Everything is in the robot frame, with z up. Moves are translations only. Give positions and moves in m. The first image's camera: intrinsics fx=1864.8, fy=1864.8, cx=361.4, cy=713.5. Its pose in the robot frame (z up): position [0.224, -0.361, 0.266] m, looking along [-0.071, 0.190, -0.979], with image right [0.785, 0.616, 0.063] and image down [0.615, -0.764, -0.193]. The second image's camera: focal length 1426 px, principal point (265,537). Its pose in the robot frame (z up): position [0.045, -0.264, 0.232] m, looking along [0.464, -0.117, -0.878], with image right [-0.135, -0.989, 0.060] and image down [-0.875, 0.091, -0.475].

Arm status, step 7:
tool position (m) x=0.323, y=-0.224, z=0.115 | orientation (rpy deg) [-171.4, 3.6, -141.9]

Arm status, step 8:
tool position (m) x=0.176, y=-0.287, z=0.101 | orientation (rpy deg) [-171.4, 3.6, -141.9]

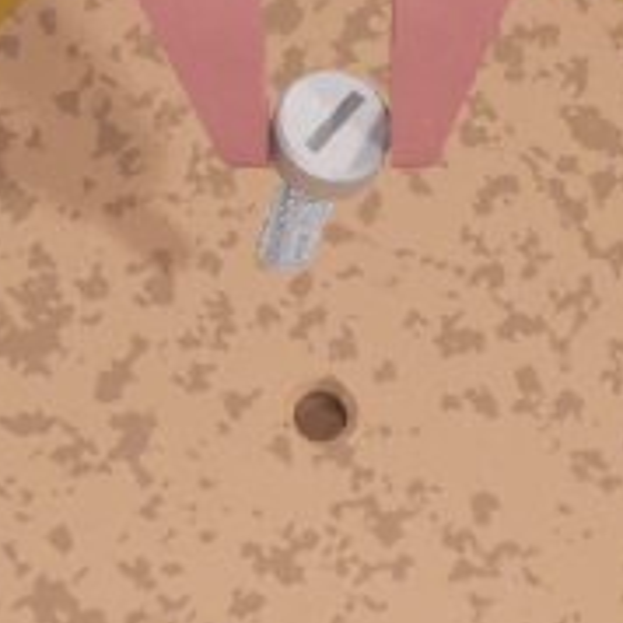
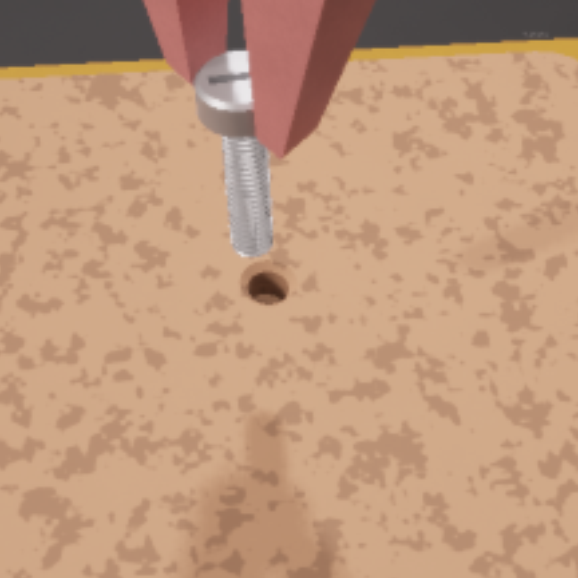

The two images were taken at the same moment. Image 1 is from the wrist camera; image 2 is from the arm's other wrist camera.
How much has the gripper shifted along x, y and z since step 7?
x=-0.147, y=-0.063, z=-0.014
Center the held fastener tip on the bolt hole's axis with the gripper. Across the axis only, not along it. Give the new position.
x=0.186, y=-0.292, z=0.101
